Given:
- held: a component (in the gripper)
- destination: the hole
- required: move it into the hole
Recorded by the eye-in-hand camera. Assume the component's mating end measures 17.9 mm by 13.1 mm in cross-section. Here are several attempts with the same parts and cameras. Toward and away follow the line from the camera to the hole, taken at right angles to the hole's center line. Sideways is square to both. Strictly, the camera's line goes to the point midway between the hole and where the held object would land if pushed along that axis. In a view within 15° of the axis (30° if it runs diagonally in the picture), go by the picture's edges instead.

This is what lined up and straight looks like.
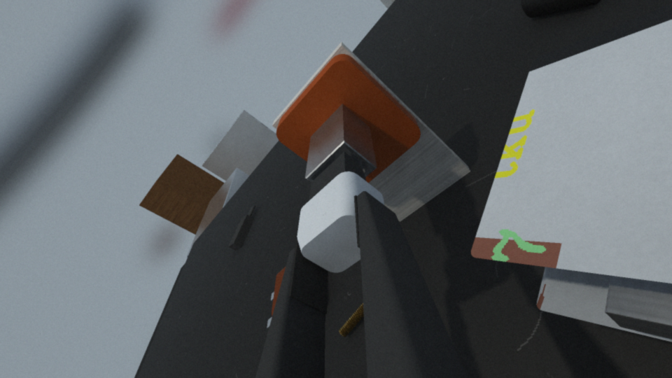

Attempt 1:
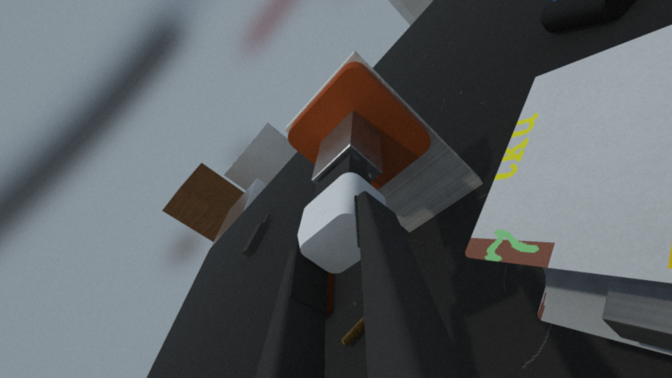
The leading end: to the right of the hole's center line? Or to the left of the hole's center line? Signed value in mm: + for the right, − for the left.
0.0
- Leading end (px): (346, 180)

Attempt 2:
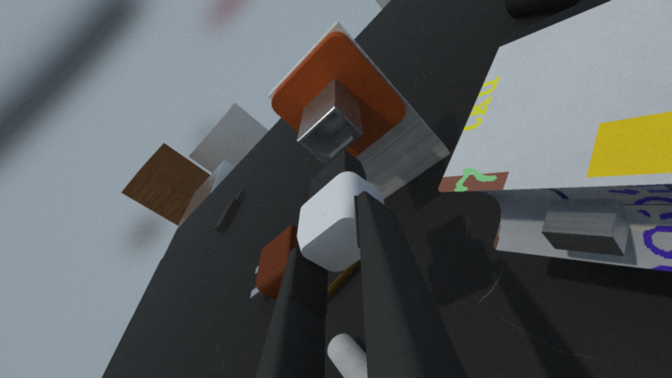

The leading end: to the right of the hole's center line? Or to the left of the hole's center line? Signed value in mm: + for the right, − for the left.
+4.3
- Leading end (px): (340, 174)

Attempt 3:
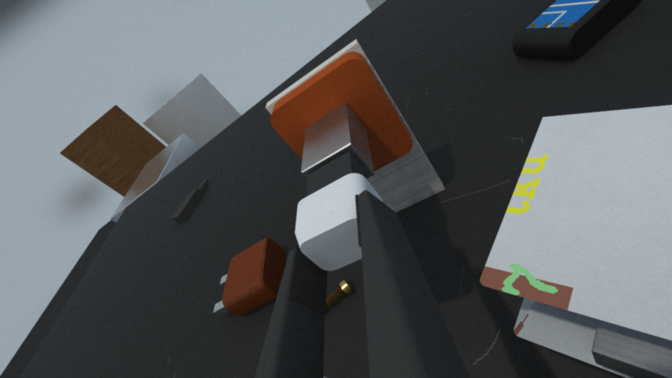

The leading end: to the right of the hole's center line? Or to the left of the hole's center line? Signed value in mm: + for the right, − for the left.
0.0
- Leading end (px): (338, 174)

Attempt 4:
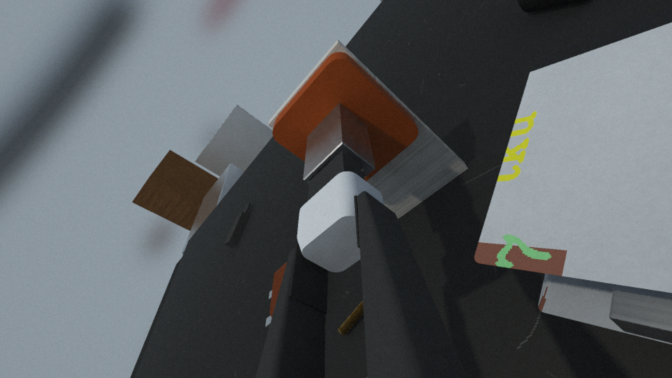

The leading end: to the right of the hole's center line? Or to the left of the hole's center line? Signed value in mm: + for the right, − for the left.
-0.1
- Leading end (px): (338, 176)

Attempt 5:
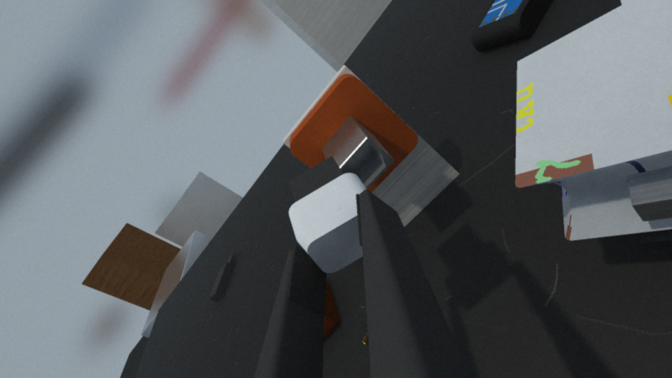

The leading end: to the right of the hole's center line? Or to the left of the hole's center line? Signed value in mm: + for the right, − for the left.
-17.9
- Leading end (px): (318, 181)

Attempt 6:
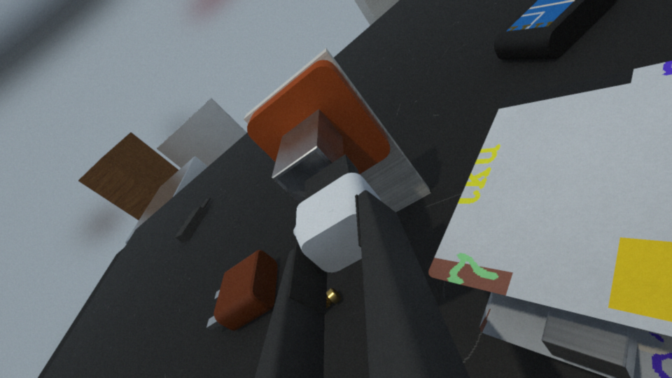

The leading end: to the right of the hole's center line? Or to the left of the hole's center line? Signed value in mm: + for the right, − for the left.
+9.9
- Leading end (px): (335, 179)

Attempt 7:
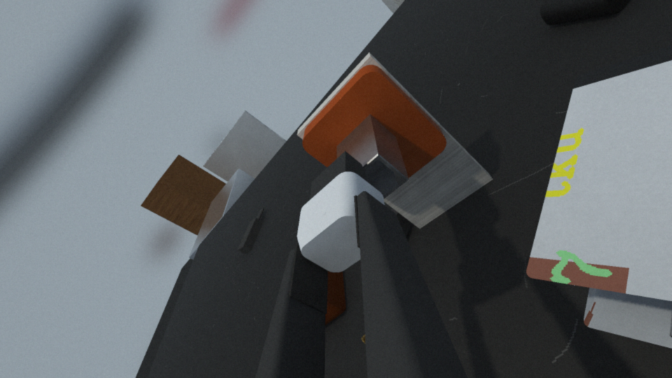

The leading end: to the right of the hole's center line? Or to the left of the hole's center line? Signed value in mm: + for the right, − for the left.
-11.1
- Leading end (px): (341, 176)
